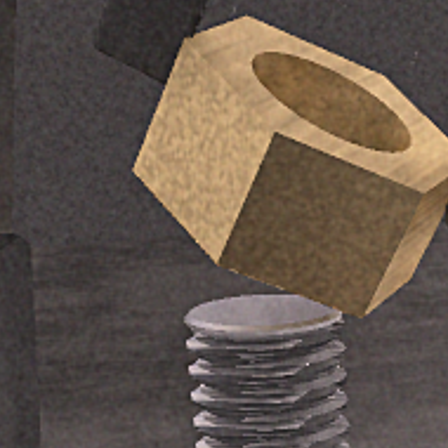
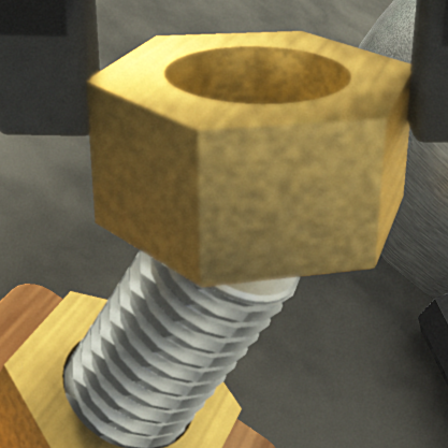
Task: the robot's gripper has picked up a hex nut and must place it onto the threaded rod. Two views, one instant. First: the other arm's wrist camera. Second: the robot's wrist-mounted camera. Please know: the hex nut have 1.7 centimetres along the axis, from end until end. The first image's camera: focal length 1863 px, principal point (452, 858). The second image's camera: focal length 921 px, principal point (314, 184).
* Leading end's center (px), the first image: (275, 228)
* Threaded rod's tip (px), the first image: (263, 309)
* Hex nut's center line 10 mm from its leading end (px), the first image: (308, 155)
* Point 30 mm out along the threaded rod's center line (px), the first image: (243, 42)
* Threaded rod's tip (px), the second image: (237, 239)
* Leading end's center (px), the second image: (256, 210)
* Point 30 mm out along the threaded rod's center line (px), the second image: (365, 61)
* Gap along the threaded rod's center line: 8.7 mm
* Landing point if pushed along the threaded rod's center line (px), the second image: (221, 258)
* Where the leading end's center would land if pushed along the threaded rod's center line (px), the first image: (280, 300)
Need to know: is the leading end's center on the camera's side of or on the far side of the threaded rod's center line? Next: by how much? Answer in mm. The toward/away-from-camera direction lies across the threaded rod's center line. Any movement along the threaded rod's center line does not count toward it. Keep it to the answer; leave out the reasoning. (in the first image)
4.6 mm to the far side
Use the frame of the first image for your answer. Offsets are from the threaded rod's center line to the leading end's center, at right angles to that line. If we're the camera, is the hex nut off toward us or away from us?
away from us
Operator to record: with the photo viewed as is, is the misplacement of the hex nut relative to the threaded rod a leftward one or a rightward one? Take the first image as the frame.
Rightward
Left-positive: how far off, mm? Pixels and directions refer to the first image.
-2.2 mm
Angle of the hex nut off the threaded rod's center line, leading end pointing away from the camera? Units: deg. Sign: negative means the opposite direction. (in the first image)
16
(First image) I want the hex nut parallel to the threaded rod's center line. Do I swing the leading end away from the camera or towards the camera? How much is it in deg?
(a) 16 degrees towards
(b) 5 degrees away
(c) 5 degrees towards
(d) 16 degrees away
a
